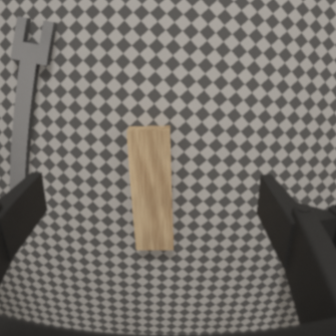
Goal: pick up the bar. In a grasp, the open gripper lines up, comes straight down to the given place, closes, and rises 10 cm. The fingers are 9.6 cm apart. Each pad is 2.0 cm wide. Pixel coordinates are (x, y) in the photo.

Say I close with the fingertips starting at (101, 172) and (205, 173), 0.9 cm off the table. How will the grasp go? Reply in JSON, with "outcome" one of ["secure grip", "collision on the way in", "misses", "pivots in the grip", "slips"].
{"outcome": "secure grip"}
